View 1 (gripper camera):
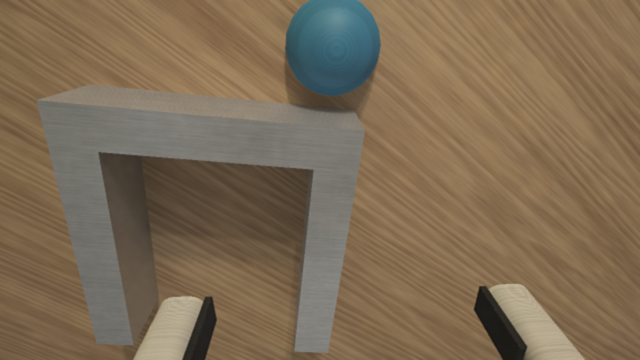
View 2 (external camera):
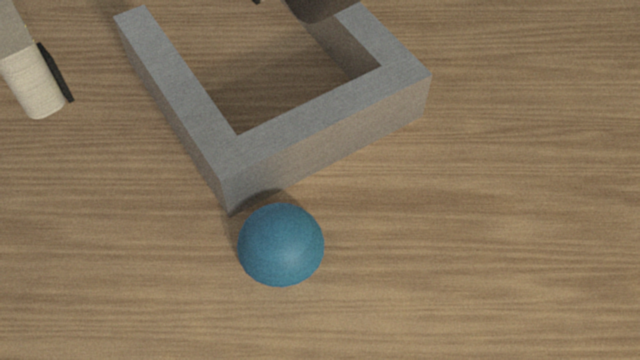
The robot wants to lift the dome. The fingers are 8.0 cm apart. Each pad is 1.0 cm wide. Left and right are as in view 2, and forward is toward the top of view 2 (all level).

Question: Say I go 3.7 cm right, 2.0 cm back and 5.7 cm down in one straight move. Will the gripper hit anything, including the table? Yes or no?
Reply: Yes
